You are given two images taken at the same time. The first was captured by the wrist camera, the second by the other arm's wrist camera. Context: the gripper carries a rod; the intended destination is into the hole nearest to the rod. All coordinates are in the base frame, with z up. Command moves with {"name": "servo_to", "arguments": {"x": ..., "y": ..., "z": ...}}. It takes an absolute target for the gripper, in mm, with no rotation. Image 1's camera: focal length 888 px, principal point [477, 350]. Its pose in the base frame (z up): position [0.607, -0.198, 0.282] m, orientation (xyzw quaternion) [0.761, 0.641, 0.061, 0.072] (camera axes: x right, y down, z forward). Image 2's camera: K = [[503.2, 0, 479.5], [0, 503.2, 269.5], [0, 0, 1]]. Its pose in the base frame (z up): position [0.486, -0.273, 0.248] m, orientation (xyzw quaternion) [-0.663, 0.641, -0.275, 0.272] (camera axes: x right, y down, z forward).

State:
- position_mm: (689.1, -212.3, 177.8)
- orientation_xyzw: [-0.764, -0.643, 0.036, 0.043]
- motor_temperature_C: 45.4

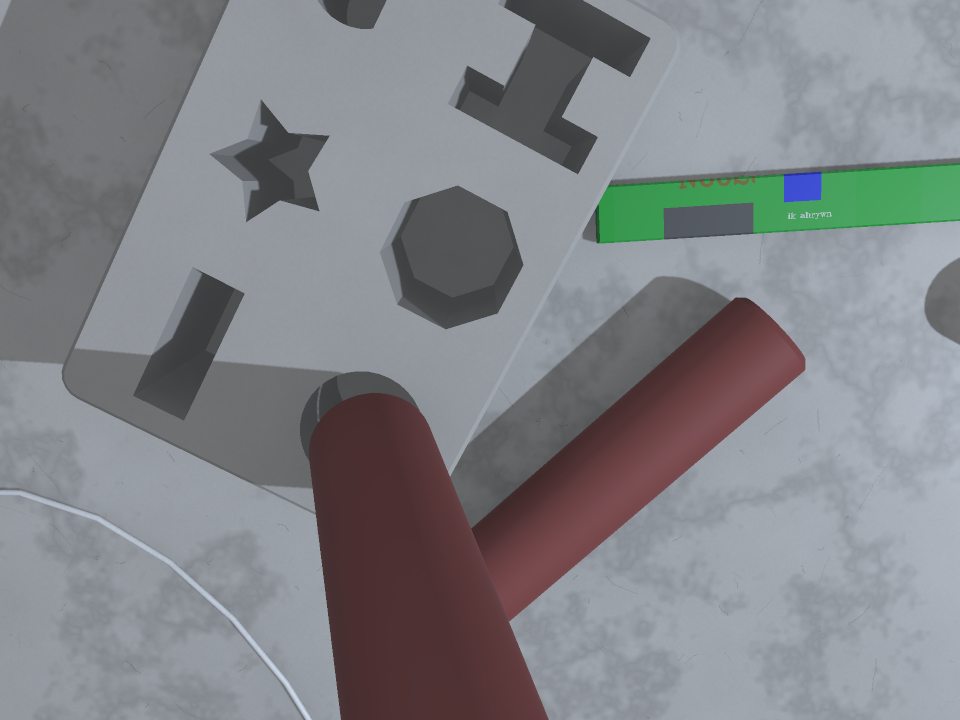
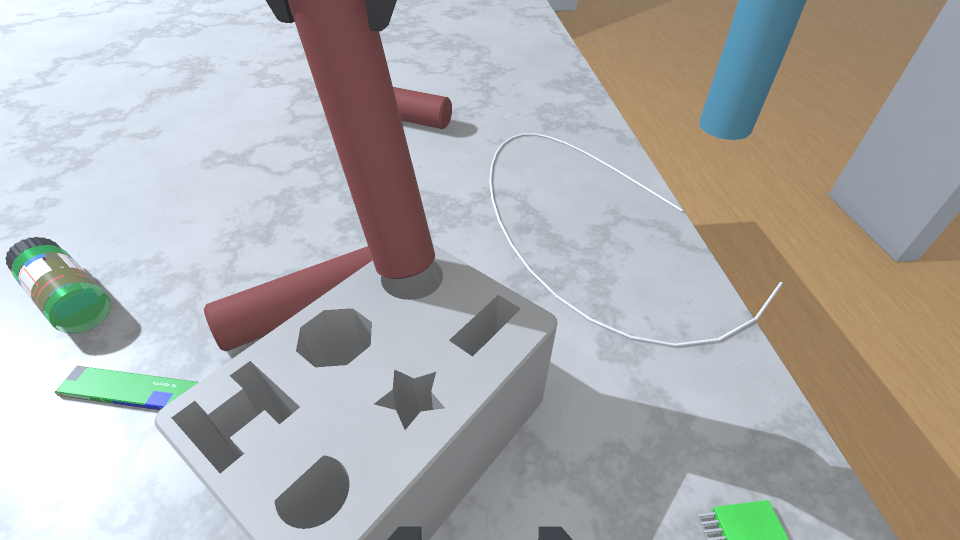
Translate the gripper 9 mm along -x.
{"name": "servo_to", "arguments": {"x": 680.1, "y": -212.3, "z": 177.8}}
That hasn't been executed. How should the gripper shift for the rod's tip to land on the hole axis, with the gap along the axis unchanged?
{"name": "servo_to", "arguments": {"x": 686.9, "y": -214.9, "z": 177.8}}
